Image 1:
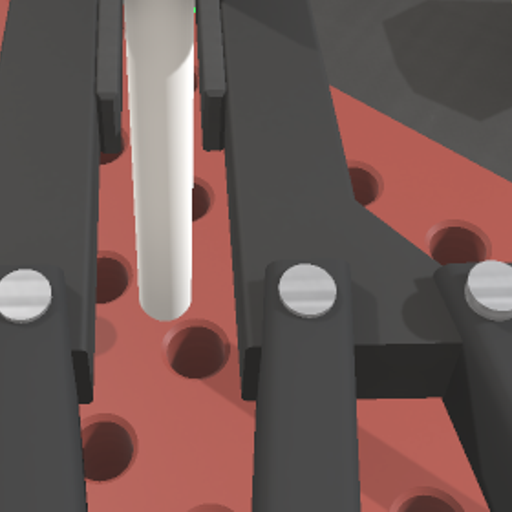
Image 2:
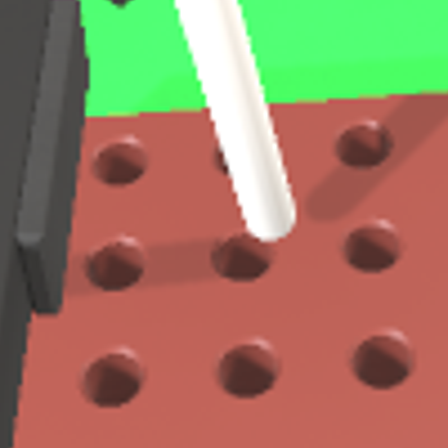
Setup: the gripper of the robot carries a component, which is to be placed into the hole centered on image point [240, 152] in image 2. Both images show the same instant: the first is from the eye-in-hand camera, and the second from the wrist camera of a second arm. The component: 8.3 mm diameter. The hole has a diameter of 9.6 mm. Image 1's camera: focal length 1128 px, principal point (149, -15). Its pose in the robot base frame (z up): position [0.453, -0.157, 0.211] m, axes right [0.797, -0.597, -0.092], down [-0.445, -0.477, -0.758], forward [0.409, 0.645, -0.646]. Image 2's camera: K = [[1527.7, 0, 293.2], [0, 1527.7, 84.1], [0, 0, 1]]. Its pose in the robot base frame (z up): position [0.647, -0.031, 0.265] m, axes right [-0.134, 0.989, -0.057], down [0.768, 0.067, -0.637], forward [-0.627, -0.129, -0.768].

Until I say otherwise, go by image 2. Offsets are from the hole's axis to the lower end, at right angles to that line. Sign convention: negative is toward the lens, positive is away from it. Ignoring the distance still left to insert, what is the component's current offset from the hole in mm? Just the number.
-21.9
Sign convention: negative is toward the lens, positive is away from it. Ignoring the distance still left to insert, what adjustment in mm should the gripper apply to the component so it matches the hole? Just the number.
21.9
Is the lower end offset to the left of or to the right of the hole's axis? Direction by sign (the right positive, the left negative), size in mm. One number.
3.8
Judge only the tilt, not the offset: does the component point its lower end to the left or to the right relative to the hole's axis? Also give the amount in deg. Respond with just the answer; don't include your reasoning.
right, 6°
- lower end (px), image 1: (165, 299)
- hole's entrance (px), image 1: (101, 447)
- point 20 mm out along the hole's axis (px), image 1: (84, 377)
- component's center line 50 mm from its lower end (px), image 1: (161, 97)
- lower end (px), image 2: (272, 221)
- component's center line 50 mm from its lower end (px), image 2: (213, 22)
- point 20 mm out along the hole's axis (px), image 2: (230, 81)
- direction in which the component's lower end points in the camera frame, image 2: [0.16, 0.63, 0.76]
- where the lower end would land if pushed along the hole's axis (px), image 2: (275, 251)
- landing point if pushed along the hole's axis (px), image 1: (169, 331)
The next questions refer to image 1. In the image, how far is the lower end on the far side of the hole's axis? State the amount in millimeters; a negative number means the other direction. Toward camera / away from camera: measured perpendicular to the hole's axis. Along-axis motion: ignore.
17.3
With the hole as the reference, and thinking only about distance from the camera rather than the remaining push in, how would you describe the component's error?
Further from the camera than the target
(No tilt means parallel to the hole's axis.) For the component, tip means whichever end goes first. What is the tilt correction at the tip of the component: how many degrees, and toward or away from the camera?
5° toward the camera
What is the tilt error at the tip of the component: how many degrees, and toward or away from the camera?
5° away from the camera
